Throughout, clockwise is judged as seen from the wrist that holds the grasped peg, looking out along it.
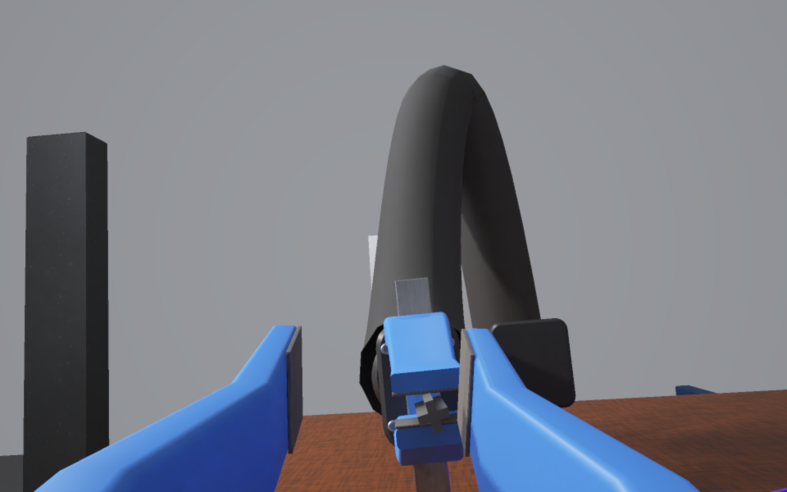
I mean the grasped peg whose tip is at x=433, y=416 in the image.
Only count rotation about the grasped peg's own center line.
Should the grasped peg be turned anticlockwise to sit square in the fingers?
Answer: Yes
